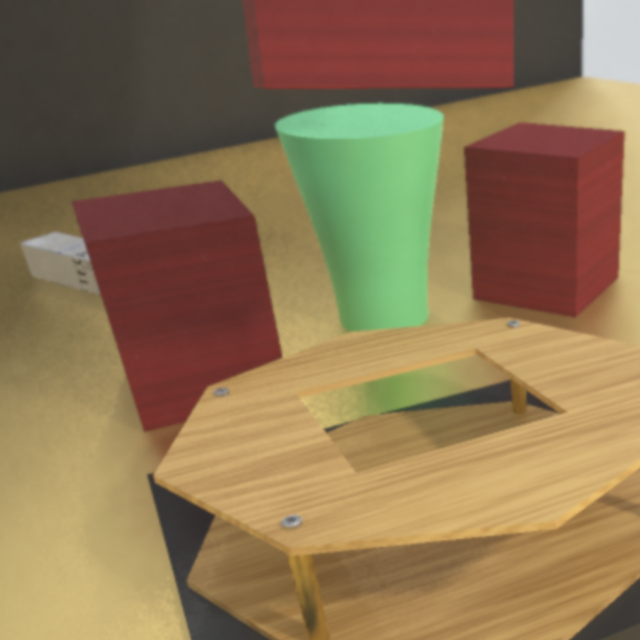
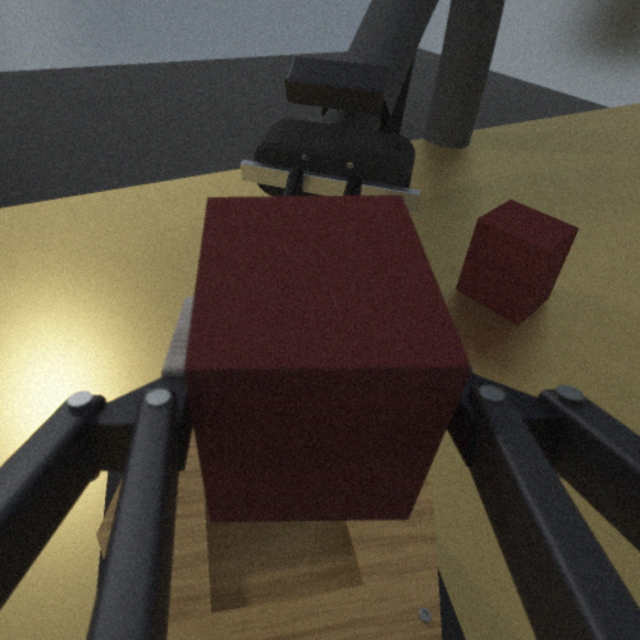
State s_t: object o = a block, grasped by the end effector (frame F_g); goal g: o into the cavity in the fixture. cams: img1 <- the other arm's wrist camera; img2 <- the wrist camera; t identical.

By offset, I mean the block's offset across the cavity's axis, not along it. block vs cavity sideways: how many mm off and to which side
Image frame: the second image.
3 mm, right
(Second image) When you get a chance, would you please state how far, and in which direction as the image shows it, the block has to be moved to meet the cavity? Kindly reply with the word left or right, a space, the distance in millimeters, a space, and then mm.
left 3 mm
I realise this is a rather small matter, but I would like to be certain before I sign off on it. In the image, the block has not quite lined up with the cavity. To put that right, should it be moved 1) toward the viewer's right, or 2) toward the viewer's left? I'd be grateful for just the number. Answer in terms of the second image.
2
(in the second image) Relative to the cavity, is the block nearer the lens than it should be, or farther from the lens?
Nearer
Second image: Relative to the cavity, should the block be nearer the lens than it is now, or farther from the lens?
Farther
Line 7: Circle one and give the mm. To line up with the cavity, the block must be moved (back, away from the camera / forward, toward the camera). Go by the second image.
Back, away from the camera, 8 mm
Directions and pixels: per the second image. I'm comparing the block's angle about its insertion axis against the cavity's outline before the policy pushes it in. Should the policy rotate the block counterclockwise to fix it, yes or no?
Yes.
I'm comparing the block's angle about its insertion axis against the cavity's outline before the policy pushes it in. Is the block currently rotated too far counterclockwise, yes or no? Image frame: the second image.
No.
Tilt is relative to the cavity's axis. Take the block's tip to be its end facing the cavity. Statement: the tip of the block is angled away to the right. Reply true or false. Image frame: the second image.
true
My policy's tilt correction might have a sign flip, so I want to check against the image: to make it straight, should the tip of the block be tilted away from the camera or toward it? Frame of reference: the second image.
The tip should be tilted toward the camera.
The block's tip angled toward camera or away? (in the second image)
away
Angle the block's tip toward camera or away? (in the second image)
toward
